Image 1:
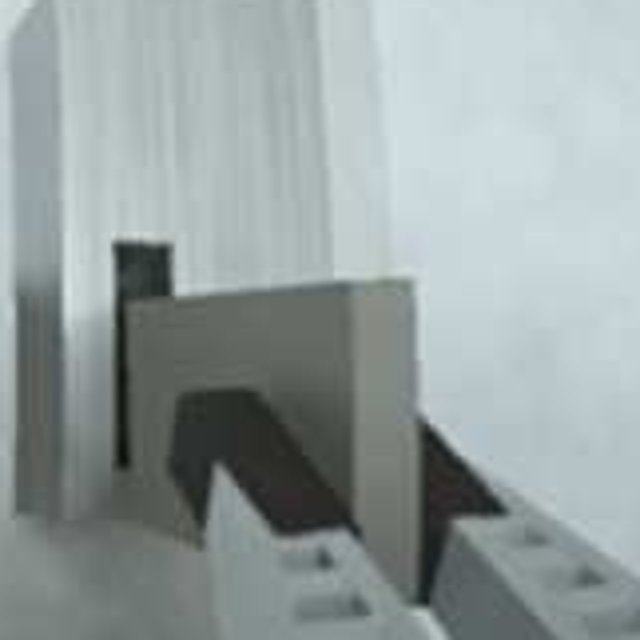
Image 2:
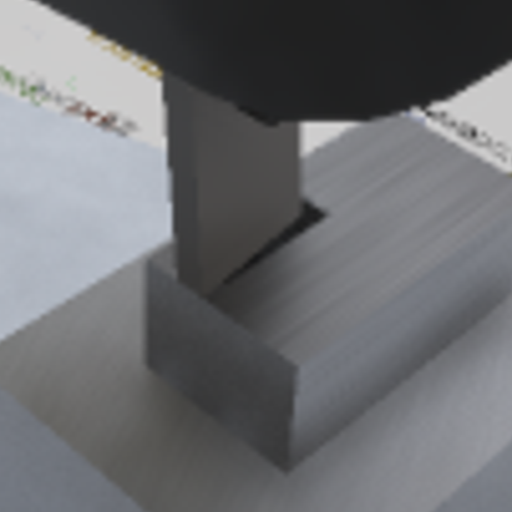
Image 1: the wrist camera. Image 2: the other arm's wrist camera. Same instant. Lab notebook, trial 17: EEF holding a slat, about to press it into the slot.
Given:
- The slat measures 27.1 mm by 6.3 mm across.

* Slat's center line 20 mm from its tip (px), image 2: (237, 167)

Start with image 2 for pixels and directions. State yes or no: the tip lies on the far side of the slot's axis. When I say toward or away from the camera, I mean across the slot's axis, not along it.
No

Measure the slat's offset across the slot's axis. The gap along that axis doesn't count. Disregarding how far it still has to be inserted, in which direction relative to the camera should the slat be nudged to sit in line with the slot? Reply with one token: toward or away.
away

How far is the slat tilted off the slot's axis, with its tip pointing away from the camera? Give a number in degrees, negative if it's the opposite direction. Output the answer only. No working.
5

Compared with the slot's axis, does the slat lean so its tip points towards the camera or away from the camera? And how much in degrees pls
5° away
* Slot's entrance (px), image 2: (264, 237)
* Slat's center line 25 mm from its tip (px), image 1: (227, 422)
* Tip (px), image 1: (152, 410)
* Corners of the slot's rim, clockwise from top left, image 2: (196, 261), (300, 195), (328, 213), (224, 281)

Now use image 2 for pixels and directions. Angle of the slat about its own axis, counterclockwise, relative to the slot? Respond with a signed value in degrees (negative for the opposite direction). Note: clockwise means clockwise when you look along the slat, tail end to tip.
3
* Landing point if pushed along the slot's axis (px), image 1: (148, 411)
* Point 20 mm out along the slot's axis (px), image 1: (200, 339)
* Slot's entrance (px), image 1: (145, 356)

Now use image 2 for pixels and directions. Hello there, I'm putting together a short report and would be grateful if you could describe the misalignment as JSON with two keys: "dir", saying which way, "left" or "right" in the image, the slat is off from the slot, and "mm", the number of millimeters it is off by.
{"dir": "left", "mm": 4}

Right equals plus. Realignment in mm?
4 mm

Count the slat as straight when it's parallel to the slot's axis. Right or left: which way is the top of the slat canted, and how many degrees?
Left, 4 degrees

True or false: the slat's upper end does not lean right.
true
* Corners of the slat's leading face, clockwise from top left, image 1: (125, 301), (172, 299), (178, 518), (130, 521)
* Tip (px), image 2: (240, 248)
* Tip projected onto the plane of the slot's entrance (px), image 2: (239, 254)
